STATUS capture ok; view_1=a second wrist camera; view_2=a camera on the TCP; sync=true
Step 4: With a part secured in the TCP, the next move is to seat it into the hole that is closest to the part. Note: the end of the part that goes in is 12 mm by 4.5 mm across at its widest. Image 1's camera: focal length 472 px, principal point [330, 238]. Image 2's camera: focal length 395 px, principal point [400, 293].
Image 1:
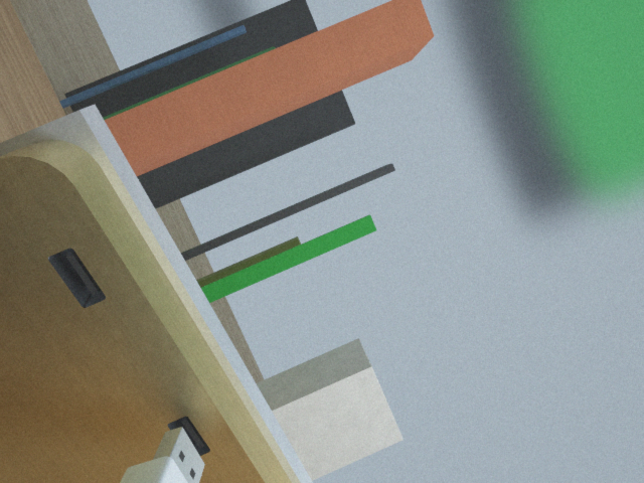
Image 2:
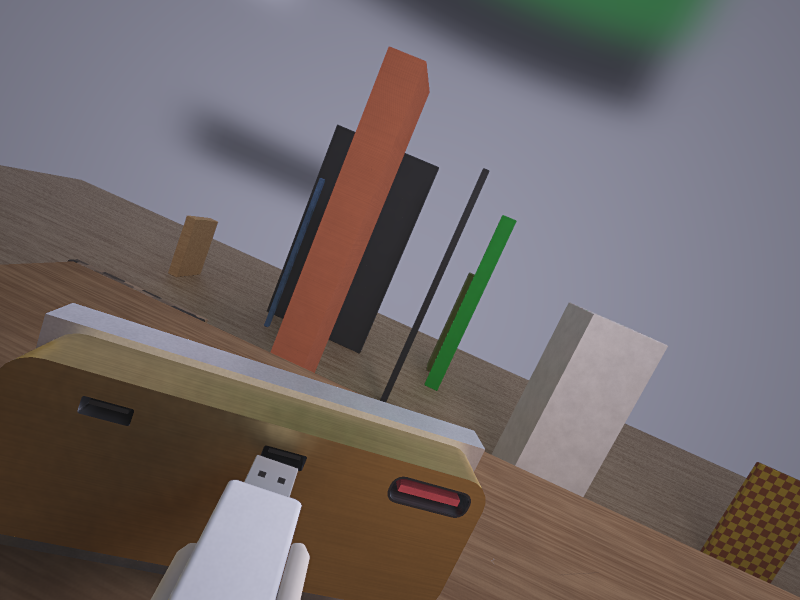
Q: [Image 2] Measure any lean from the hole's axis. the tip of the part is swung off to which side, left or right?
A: right

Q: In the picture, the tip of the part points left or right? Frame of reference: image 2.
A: right

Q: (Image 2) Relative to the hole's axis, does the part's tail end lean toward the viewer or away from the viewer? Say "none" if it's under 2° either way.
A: Away

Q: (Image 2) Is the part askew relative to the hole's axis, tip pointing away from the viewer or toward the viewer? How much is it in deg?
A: Toward, 9°

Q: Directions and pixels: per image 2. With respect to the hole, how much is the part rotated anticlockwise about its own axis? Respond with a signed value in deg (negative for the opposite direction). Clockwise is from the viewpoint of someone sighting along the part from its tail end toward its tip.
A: -1

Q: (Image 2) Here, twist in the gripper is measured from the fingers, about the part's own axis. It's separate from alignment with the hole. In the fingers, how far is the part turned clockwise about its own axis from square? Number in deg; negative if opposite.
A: 25

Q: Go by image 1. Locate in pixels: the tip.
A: [185, 448]

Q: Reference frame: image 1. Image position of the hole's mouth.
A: [189, 438]

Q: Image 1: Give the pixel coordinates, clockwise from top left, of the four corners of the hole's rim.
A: [166, 424], [187, 415], [211, 451], [191, 459]

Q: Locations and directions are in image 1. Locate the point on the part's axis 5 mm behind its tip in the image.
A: [179, 465]

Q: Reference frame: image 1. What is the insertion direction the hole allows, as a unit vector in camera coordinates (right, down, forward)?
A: [-0.19, -0.36, 0.91]

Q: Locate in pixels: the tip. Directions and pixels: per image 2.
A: [275, 466]

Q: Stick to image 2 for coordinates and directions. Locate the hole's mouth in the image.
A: [283, 458]

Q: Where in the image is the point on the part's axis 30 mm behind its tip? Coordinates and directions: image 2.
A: [232, 577]

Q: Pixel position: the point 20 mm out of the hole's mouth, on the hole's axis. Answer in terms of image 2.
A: [271, 511]

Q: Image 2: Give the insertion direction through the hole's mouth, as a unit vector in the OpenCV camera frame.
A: [-0.15, -0.23, 0.96]

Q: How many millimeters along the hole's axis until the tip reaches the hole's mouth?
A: 4.7 mm

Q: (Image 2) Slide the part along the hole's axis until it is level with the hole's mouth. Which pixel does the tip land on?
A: [278, 456]

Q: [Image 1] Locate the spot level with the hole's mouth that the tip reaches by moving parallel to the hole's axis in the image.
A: [187, 433]

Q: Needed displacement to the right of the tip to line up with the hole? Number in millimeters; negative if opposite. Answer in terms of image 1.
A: 0.6
